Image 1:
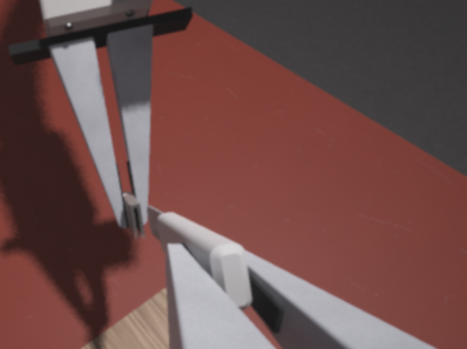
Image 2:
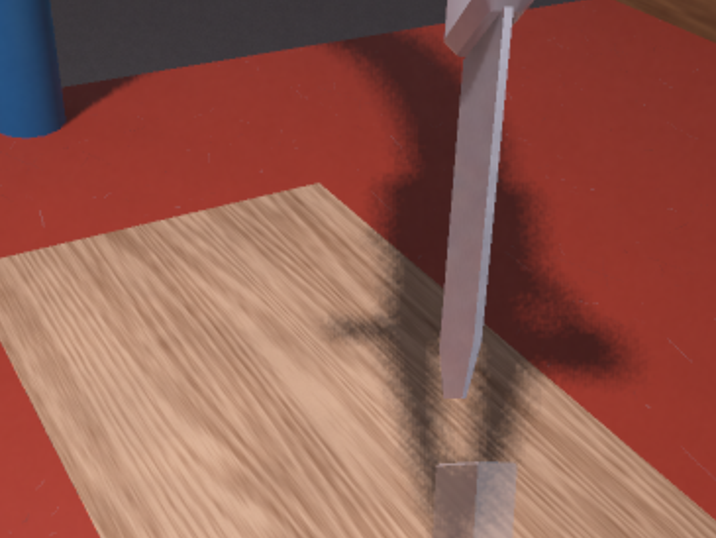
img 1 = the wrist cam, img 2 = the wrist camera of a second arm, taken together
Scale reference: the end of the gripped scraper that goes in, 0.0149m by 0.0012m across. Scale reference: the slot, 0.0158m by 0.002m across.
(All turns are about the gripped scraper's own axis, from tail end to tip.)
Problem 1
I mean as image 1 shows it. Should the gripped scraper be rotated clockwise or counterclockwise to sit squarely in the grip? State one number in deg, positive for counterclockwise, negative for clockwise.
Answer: -14
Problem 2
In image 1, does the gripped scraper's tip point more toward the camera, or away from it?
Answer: away
